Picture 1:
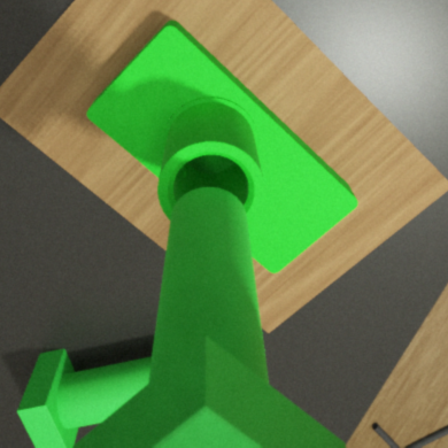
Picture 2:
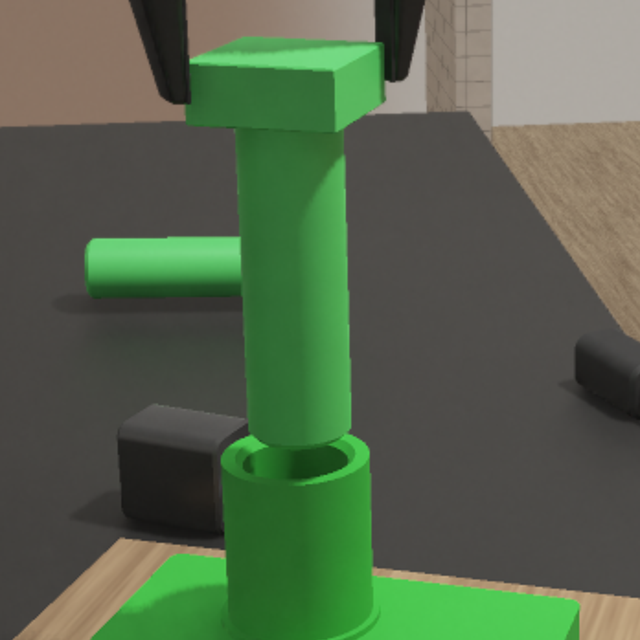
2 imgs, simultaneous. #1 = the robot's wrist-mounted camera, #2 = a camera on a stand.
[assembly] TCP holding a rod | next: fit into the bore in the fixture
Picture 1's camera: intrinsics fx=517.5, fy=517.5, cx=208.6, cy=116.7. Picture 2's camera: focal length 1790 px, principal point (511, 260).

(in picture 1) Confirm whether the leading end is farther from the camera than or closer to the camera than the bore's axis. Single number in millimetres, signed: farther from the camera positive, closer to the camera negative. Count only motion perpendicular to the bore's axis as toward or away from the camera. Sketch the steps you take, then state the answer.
Picture 1: leading end at (208, 218), bore at (211, 191)
Picture 2: leading end at (300, 432), bore at (295, 455)
Let g be the gap along the axis, d the offset away from picture 1's camera, and s the offset to the right in picture 1
s ≈ -0.9 mm
In picture 1 it looks 9.7 mm out along the axis: 0.47 g + 0.88 d = 9.7
In picture 2 it looks 6.0 mm out along the axis: 0.92 g - 0.36 d + 0.15 s = 6.0
Solving: g = 9.1 mm, d = 6.2 mm
Answer: 6.2

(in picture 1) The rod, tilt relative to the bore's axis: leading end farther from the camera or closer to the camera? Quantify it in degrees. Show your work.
If it were straight, the rod would be seen about 31° from end-on
It's seen about 31° from end-on
Its rear end leans 31 - 31 = 0°
Answer: 0 degrees
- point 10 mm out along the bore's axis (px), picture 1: (211, 204)
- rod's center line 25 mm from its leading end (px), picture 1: (208, 259)
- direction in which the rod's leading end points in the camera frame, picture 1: [0.00, -0.34, 0.94]
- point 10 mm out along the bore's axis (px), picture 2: (294, 421)
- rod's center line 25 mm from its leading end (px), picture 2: (297, 345)
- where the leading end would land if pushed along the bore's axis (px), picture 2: (301, 463)
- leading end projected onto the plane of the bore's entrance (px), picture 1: (208, 206)
